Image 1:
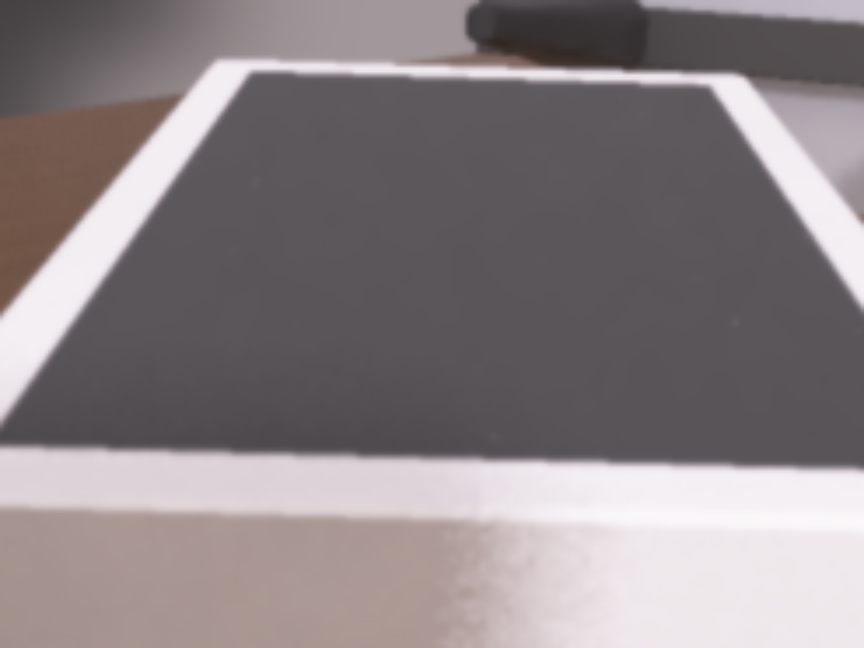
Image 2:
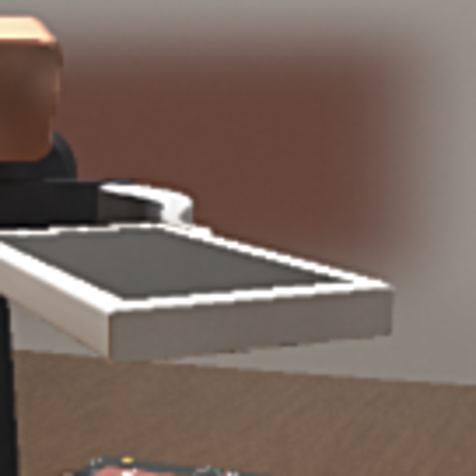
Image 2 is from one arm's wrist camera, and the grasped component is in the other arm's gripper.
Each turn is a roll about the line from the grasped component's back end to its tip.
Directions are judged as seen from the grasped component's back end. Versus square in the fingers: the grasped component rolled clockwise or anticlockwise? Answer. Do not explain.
clockwise
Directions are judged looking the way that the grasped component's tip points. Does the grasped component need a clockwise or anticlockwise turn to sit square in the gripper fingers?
anticlockwise
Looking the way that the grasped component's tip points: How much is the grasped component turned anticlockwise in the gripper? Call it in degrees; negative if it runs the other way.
-1.7
